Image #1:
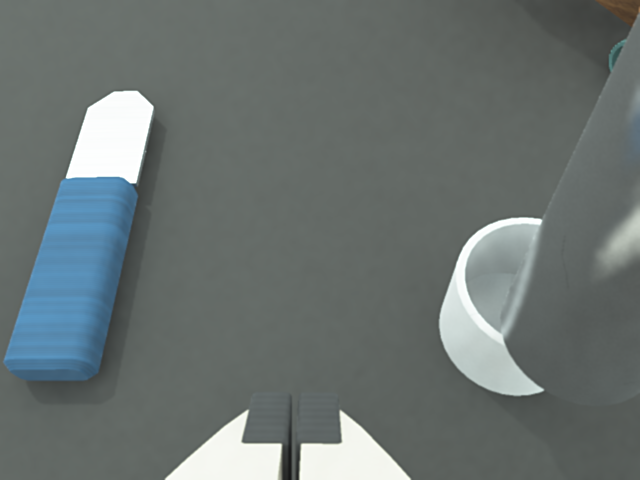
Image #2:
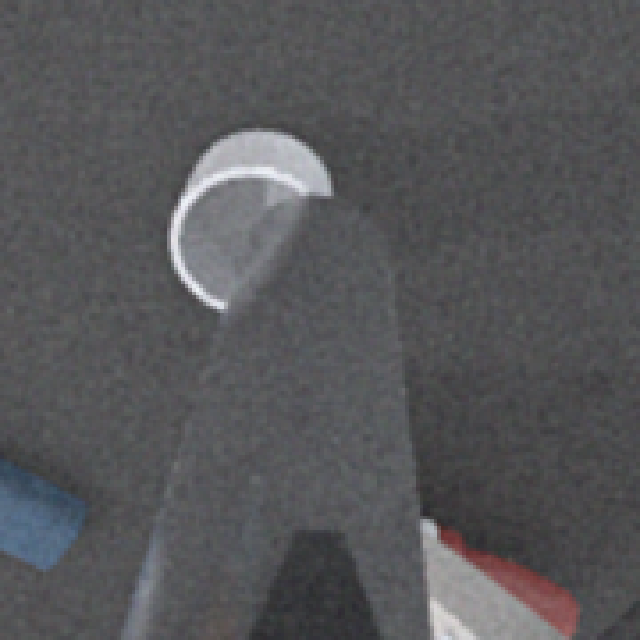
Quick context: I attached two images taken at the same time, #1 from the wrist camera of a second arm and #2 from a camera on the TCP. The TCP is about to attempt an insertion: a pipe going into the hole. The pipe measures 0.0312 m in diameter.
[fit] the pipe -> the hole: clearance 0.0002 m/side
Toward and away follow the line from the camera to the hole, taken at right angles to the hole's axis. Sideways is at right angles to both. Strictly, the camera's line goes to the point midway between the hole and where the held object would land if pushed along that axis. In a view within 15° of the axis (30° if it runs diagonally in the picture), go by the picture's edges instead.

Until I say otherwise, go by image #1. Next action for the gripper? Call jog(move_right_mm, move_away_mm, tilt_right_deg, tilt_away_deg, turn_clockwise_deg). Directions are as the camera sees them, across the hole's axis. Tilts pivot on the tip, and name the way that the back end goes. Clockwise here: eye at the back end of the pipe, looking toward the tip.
jog(-12.4, 5.9, 2, -1, 0)
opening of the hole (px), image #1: [536, 281]
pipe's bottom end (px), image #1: [577, 331]
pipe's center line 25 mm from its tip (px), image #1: [626, 268]
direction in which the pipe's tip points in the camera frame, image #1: [0.05, 0.56, 0.82]
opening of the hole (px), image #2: [252, 245]
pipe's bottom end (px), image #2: [315, 263]
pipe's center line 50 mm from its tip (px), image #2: [302, 404]
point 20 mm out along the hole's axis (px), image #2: [244, 289]
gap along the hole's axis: 2.2 mm
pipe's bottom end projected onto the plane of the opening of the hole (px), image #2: [315, 258]
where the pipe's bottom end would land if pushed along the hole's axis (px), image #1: [573, 335]
